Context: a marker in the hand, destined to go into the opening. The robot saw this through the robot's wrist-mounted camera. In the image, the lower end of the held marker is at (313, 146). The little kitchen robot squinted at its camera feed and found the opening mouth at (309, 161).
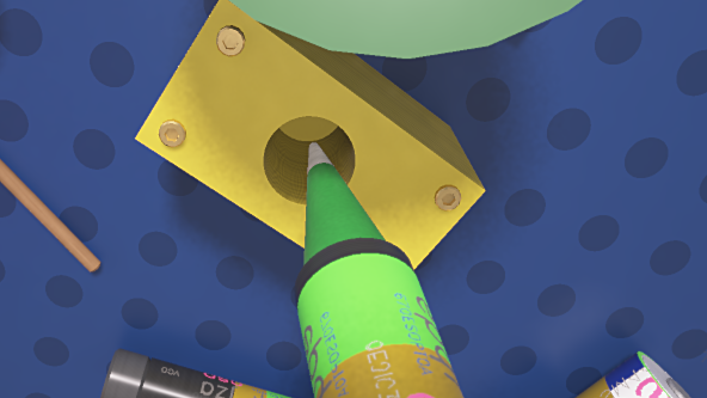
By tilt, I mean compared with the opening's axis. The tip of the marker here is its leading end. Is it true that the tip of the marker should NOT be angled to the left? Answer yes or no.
yes

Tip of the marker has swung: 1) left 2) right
1

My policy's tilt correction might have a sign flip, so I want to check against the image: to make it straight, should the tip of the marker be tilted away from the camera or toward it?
The tip should be tilted away from the camera.

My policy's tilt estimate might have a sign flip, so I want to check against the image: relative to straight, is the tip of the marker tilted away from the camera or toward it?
The tip is tilted toward the camera.

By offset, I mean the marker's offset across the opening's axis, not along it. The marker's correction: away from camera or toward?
Away from the camera.

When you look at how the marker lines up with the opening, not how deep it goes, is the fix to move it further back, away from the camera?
Yes

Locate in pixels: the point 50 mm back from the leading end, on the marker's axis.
(368, 334)

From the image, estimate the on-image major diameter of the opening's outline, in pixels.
92 px

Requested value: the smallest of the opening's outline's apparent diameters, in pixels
88 px

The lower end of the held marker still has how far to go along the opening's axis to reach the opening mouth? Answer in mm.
8.4 mm

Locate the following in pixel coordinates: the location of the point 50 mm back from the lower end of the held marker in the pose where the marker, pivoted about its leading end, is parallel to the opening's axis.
(318, 274)

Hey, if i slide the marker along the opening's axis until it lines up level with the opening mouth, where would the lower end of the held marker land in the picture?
(313, 132)

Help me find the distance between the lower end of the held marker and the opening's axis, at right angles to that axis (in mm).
6.0 mm
